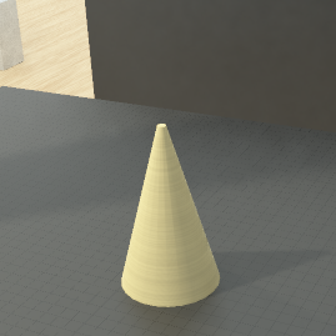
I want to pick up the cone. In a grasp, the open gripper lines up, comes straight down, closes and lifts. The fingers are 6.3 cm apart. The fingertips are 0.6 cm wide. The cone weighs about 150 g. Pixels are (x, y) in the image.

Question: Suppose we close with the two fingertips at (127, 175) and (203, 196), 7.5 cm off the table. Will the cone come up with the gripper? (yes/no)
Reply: yes
